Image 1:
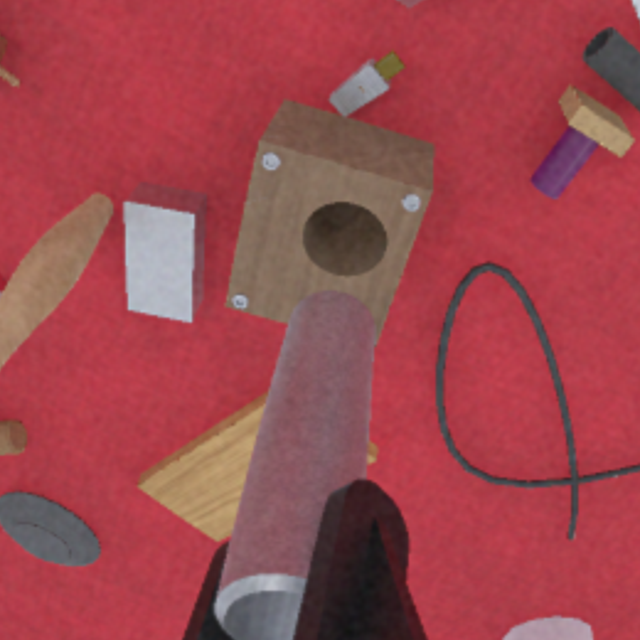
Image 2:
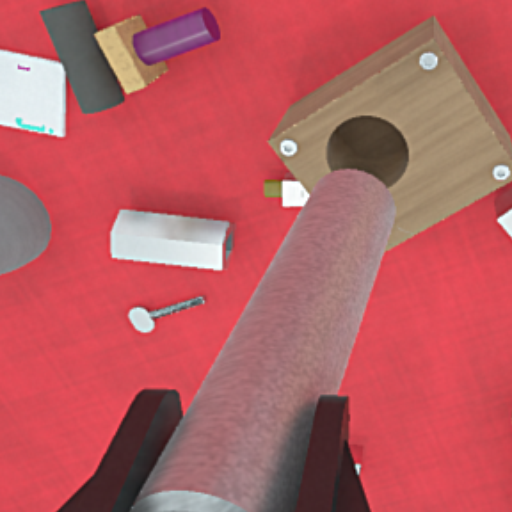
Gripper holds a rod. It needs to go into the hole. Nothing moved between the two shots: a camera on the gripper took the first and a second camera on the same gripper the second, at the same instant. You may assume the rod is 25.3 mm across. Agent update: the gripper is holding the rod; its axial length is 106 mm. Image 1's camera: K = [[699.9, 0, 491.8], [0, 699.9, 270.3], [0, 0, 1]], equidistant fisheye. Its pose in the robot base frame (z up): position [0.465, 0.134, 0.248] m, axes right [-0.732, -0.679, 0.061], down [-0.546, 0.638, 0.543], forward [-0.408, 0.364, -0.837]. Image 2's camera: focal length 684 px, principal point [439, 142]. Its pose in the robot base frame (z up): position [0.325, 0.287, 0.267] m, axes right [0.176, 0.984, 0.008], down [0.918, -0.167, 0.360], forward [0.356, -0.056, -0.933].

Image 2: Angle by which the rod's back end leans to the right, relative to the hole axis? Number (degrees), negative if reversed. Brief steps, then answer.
Tip at [354, 204]
50 mm back along its center line: [304, 317]
If it were straight, that would be at [330, 303]
The difference has a component of 22.4 px to the left
At about 4.45 px/mm, that's 22.4 / 4.45 = 5.0 mm
Its back end leans asin(5.0 / 50) = 6° that way, so its tip points to the right
So: -6
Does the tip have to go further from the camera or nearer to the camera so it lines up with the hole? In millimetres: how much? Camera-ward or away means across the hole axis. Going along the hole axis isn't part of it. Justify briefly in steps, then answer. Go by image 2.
Image 2: tip at [354, 204], hole at [367, 154]
Image 1: tip at [332, 326], hole at [344, 240]
Let g be the gap along the axis, d the offset away from image 2's camera, and s the offset to the right in image 2
s ≈ -0.5 mm
In image 2 it looks 15.0 mm out along the axis: 0.39 g + 0.92 d = 15.0
In image 1 it looks 25.2 mm out along the axis: 0.52 g - 0.65 d + 0.55 s = 25.2
Solving: g = 45.3 mm, d = -2.9 mm
So: further, 2.9 mm
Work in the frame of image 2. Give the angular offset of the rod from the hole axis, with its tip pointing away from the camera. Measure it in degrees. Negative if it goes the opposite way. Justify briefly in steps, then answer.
Tip at [354, 204]
50 mm back along its center line: [304, 317]
If it were straight, that would be at [330, 303]
The difference has a component of 20.7 px further from the camera
At about 3.71 px/mm, that's 20.7 / 3.71 = 5.6 mm
Its back end leans asin(5.6 / 50) = 6° that way, so its tip points nearer to the camera
So: -6
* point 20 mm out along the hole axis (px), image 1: [337, 272]
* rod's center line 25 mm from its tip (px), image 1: [324, 373]
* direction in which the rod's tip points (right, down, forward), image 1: [-0.11, -0.42, 0.90]
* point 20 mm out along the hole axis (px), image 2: [362, 177]
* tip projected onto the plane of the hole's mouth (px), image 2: [367, 147]
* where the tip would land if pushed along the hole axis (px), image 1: [349, 246]
